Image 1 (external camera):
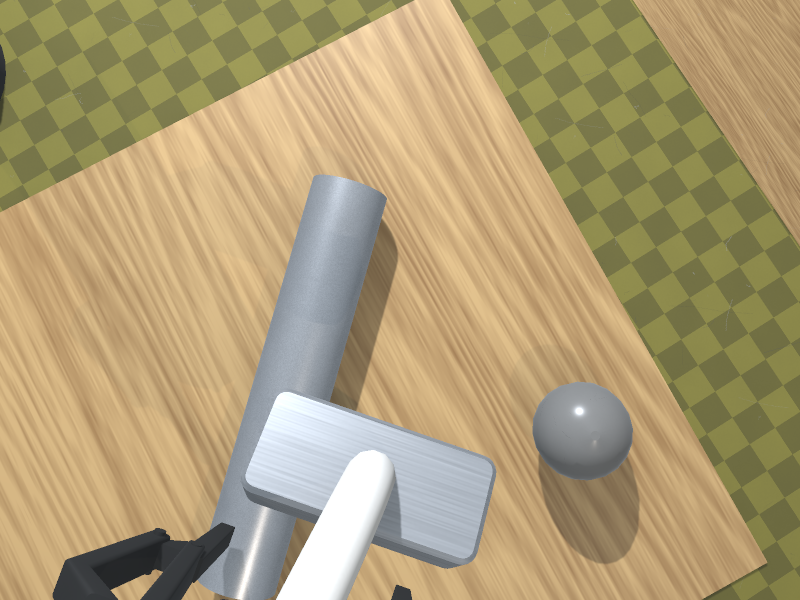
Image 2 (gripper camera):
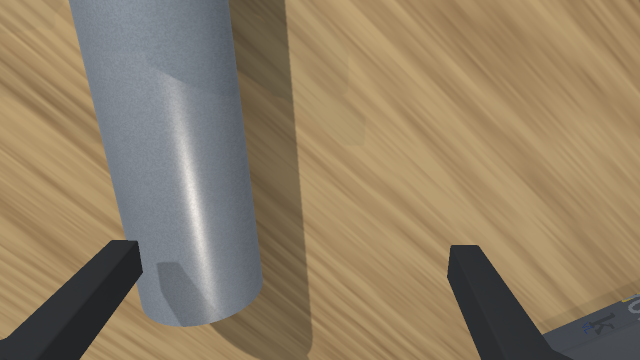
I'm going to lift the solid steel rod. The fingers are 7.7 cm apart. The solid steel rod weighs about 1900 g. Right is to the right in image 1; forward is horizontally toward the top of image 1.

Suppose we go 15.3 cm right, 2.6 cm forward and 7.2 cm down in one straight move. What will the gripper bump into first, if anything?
The table
